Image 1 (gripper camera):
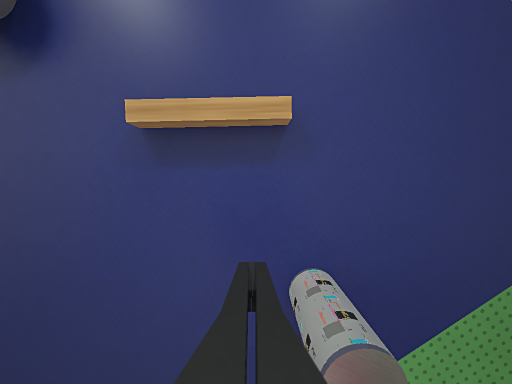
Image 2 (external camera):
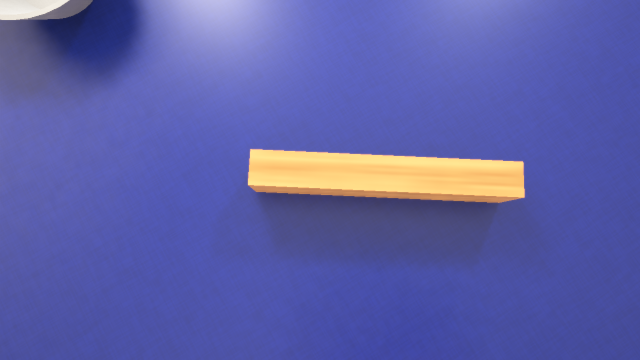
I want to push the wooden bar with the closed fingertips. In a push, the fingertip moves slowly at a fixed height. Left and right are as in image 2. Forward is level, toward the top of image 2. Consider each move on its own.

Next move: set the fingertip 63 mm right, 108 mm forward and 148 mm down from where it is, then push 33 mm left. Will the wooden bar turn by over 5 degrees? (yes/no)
no

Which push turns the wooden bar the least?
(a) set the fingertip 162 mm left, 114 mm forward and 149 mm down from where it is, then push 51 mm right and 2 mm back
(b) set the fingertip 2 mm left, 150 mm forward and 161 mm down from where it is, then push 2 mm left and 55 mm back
(a)

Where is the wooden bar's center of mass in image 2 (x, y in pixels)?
[382, 177]

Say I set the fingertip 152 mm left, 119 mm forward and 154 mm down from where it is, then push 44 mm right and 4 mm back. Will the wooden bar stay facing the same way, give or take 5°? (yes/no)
yes

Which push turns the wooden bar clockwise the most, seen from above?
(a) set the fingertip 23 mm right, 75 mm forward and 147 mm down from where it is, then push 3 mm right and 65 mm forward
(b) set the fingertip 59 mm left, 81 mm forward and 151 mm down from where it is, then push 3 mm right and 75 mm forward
(b)

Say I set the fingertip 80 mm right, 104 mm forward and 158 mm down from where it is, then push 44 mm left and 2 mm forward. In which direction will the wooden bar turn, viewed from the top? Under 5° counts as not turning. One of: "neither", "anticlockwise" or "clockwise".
neither
